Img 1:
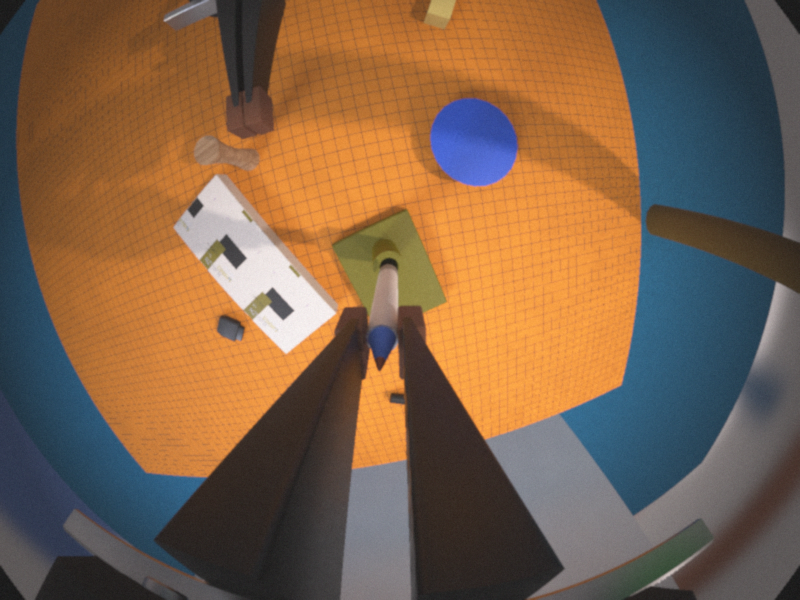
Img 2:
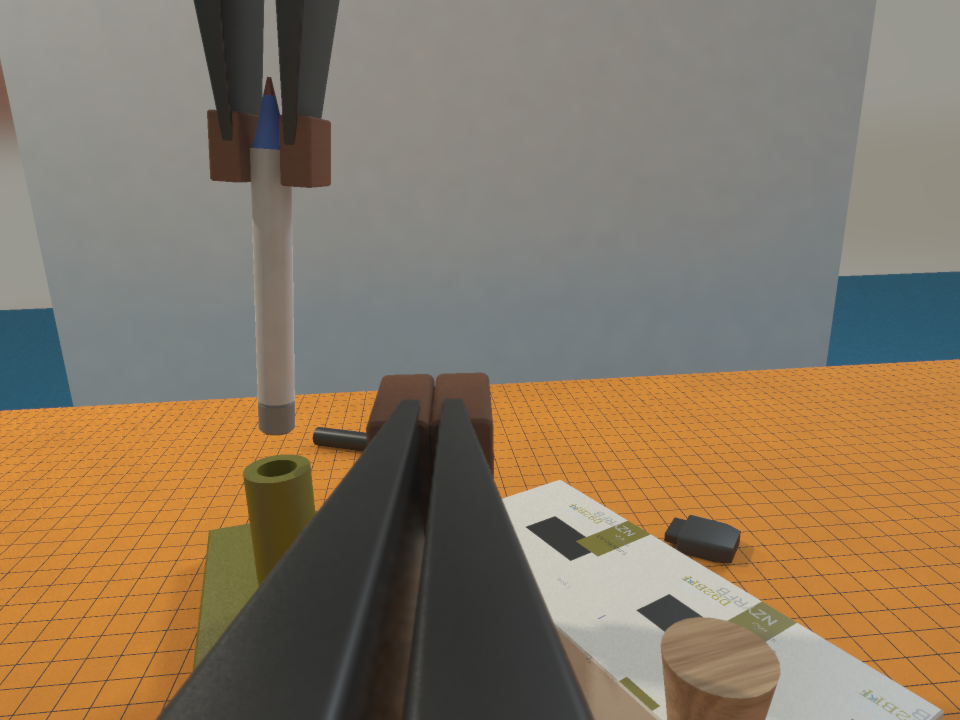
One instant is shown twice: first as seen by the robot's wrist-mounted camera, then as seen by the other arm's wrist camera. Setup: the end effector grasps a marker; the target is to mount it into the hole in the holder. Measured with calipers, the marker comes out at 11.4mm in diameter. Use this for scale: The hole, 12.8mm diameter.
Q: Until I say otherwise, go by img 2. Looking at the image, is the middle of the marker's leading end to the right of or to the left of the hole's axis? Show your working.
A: Leading end at (277, 429), hole at (277, 468)
Gap along the axis ≈ 13.6 mm
Pushed straight in, it lands at (281, 467)
Its miss has a component of 4.5 px to the right
Scale that way ≈ 3.16 px/mm
Offset = 4.5 / 3.16 = 1.4 mm
Answer: right
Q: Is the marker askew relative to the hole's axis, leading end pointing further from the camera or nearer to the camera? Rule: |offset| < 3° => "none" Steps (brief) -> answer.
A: Leading end at (277, 429)
50 mm back along its center line: (273, 278)
If it were straight, that would be at (259, 277)
The difference has a component of 0.9 px nearer to the camera
At about 0.49 px/mm, that's 0.9 / 0.49 = 1.8 mm
Its rear end leans asin(1.8 / 50) = 2° that way, so its leading end points further from the camera
Answer: none
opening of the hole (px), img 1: (389, 267)
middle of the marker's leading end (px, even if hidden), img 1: (388, 273)
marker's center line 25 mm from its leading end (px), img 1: (387, 285)
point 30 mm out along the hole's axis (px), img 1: (392, 279)
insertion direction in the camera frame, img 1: [-0.10, -0.35, 0.93]
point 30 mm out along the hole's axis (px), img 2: (266, 382)
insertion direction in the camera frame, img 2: [0.02, 0.96, 0.28]
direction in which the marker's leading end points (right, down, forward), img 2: [-0.07, 0.95, 0.29]
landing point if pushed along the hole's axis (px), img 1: (387, 267)
